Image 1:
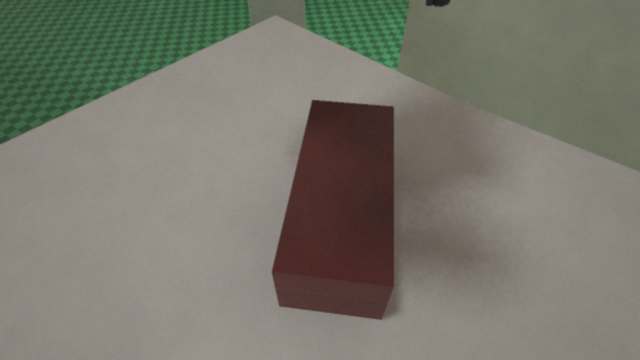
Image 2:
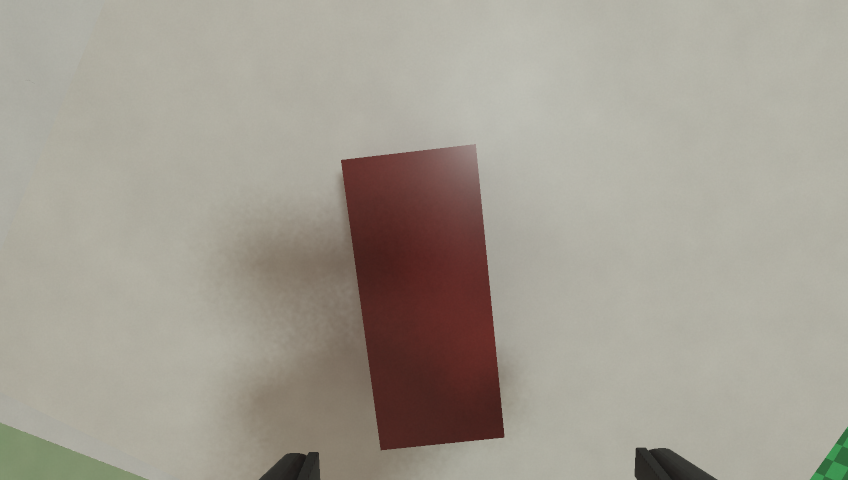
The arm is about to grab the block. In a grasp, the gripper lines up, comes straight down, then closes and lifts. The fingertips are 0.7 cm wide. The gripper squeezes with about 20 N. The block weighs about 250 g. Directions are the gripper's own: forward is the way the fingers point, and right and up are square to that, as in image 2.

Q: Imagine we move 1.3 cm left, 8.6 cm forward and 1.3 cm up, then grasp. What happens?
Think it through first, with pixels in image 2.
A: Open fingertips: (335, 305) and (510, 302)
Their height above the table: 4.5 cm
Way in: clear.
Between the pads: nothing. They close 0.4 cm short of it.
Answer: The fingers miss it, and close on air.

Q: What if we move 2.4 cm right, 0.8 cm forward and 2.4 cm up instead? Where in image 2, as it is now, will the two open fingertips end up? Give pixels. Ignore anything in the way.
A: (423, 350) and (725, 345)

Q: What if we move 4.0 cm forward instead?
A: (349, 385) and (576, 382)

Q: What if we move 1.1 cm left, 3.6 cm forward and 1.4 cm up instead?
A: (307, 349) and (544, 346)

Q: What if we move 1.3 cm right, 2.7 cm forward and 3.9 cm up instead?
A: (382, 271) and (643, 266)

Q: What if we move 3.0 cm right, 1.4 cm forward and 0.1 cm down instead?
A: (449, 433) and (726, 429)

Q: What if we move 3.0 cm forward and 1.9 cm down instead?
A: (346, 461) and (586, 457)
